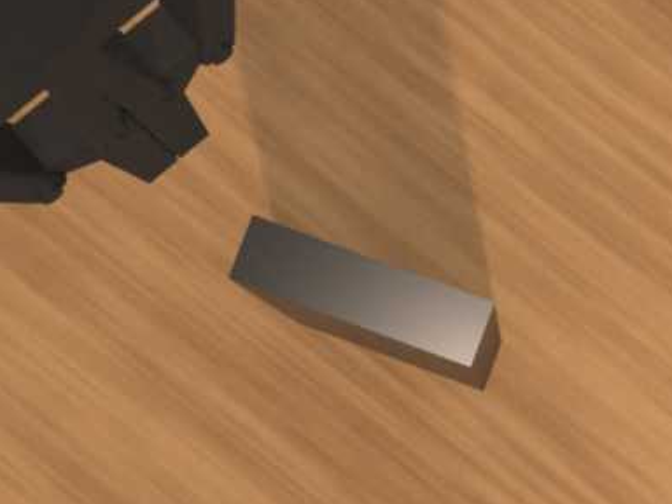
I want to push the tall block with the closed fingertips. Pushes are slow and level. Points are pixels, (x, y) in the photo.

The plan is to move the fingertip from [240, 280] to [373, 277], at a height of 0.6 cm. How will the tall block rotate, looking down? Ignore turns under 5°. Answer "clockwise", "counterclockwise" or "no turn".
clockwise
